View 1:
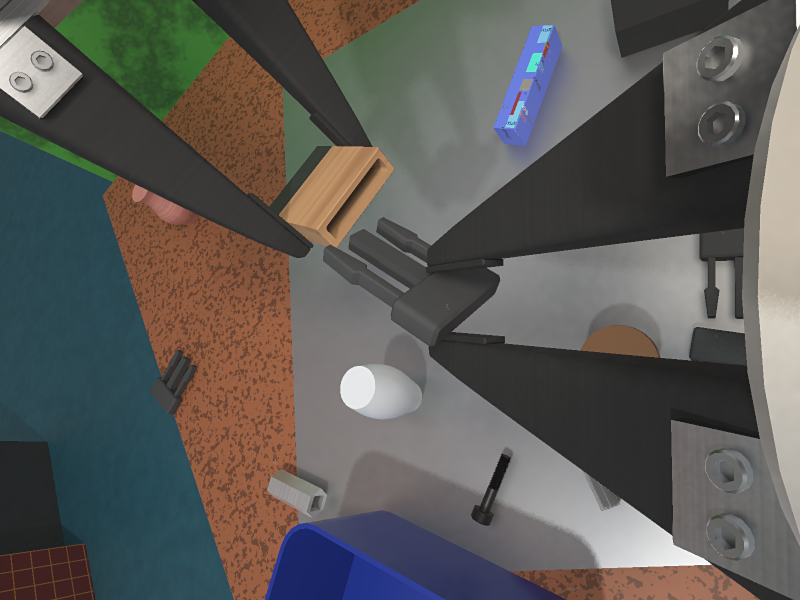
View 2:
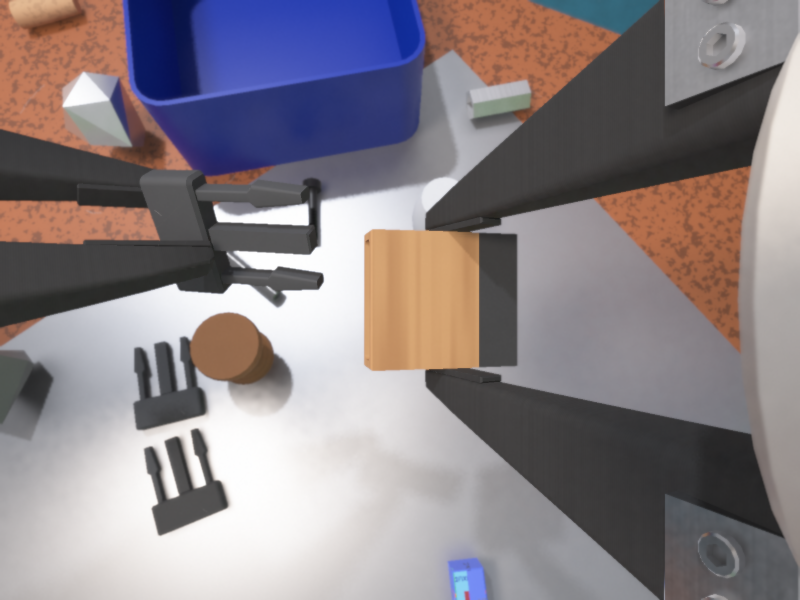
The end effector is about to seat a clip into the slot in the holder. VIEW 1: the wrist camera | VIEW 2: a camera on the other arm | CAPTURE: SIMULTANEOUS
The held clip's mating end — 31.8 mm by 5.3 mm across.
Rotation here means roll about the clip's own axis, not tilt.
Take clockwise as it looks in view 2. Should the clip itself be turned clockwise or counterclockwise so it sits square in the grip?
counterclockwise

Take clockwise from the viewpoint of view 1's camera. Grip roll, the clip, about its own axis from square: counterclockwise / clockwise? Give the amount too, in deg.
counterclockwise, 30.4°

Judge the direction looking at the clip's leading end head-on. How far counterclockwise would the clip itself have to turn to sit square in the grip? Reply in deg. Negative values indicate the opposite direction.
30.4

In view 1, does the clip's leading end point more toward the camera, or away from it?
away

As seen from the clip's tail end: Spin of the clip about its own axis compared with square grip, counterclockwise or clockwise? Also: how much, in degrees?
counterclockwise, 30.4°
